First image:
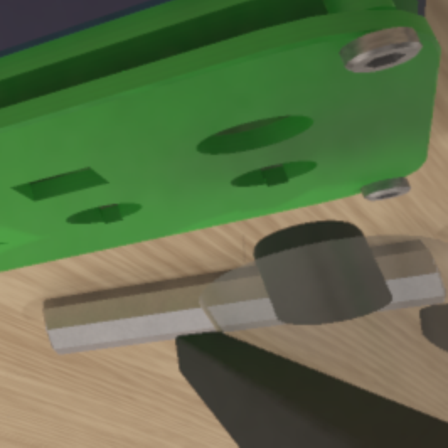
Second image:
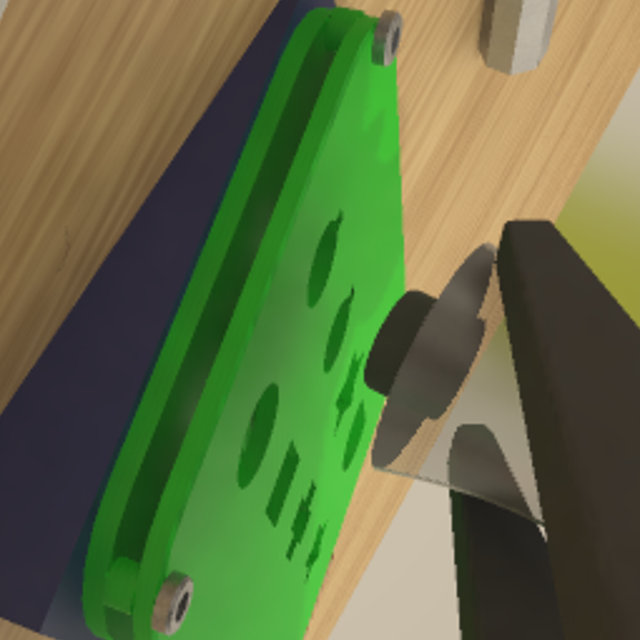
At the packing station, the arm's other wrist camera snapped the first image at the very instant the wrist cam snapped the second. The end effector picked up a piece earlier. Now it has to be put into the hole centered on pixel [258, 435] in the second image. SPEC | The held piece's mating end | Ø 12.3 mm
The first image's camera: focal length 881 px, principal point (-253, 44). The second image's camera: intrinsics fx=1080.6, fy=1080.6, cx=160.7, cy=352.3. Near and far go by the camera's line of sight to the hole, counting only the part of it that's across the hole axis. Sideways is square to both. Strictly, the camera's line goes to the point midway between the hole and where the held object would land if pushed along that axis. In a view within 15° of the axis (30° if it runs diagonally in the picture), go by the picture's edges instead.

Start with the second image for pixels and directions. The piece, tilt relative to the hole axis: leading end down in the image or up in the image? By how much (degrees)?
up, 10°
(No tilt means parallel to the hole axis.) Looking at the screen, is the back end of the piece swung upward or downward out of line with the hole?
downward
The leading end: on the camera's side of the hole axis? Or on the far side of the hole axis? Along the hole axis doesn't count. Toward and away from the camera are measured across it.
far side
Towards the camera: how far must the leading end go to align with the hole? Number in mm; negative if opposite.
3.6
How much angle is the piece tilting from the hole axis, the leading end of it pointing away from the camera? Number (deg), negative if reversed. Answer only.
5
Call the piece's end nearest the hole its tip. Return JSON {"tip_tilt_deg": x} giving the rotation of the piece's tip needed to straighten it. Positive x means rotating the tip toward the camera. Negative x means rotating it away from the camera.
{"tip_tilt_deg": 5}
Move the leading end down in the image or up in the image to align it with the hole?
down
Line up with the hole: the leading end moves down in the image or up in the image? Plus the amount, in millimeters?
down, 14.8 mm
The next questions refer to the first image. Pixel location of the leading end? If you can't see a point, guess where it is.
(305, 240)
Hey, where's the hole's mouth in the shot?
(253, 136)
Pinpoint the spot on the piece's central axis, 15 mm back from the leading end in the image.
(356, 362)
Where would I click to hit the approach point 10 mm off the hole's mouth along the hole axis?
(285, 219)
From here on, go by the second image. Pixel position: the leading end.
(389, 337)
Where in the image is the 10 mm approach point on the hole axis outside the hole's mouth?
(343, 462)
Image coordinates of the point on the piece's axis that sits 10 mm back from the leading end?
(471, 376)
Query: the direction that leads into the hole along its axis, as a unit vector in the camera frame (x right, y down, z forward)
[-0.90, -0.27, 0.33]
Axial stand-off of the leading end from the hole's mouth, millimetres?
10.3 mm
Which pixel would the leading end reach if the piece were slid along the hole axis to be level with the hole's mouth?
(302, 313)
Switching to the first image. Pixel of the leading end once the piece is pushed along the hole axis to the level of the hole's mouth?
(274, 161)
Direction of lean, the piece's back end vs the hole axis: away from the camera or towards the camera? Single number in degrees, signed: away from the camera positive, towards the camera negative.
-11
